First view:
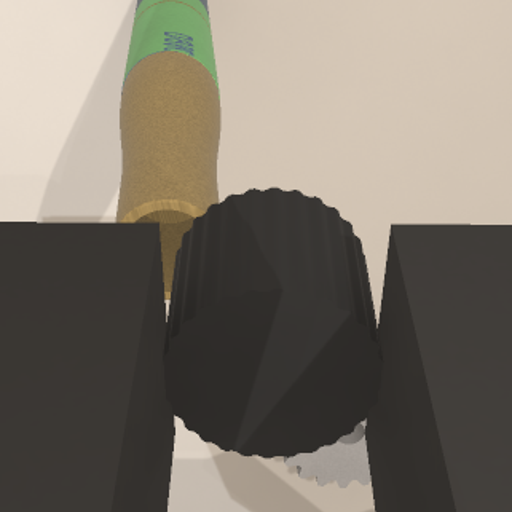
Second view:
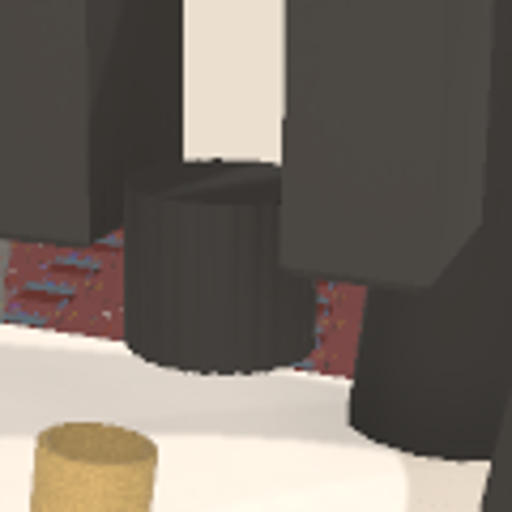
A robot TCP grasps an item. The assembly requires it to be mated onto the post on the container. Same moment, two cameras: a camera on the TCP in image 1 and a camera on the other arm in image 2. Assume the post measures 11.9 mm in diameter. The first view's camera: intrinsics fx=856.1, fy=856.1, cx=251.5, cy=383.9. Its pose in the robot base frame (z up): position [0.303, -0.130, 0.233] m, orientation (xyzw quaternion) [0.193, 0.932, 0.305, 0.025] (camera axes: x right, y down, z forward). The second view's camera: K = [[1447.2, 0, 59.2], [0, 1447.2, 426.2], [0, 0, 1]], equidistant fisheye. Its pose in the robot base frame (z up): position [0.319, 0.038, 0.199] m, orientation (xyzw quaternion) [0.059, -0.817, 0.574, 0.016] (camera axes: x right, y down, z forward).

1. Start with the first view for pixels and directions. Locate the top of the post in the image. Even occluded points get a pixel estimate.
x=168, y=252
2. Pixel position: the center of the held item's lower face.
x=270, y=273
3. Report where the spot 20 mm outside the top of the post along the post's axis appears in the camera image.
x=166, y=355
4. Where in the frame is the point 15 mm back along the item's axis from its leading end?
x=272, y=377
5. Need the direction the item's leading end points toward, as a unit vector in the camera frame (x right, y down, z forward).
[0.00, -0.66, 0.75]
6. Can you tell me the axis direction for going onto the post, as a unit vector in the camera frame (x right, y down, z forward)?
[-0.07, -0.58, 0.81]
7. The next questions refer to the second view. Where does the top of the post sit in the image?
x=97, y=443
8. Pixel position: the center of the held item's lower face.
x=220, y=340
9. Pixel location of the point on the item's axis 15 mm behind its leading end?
x=223, y=184
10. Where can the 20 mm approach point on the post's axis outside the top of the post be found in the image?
x=119, y=241
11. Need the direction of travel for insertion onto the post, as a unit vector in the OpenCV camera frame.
[-0.09, 0.94, 0.34]
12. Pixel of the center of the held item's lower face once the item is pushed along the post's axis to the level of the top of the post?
x=204, y=457
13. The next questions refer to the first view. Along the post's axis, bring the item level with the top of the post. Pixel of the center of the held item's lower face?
x=260, y=220
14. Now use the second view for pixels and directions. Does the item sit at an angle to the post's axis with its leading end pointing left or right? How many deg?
right, 6°
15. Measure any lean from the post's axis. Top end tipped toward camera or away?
toward
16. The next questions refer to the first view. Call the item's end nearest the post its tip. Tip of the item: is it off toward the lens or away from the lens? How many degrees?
Toward the lens, 5°
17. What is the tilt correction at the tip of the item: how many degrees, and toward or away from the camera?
5° away from the camera
